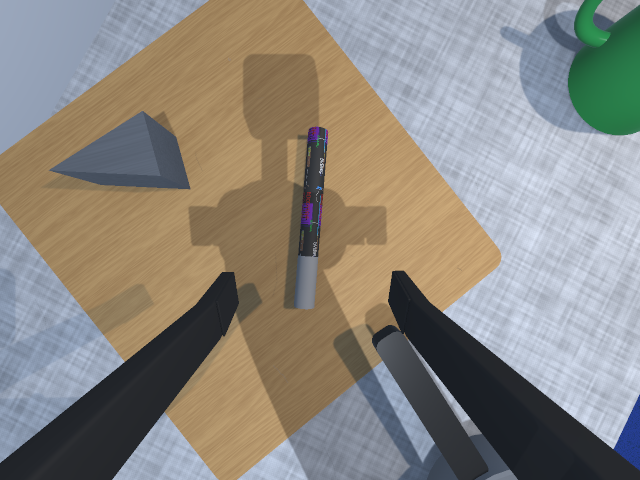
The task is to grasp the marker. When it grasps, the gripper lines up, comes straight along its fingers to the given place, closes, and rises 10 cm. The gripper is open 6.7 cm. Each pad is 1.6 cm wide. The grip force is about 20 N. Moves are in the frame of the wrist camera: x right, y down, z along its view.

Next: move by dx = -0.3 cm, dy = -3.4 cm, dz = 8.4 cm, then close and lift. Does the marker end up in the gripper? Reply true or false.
true

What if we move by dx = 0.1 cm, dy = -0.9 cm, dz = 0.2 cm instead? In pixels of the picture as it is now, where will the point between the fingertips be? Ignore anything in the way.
(316, 266)

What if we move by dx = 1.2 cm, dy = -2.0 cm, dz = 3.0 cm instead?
(336, 240)

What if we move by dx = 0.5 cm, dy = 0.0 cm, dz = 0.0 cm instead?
(324, 287)

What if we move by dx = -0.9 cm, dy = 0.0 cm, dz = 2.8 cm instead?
(299, 277)

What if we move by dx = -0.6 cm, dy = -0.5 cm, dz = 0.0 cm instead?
(301, 276)

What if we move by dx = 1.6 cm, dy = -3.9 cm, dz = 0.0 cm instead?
(351, 198)

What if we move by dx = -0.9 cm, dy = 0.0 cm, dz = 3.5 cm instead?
(299, 275)
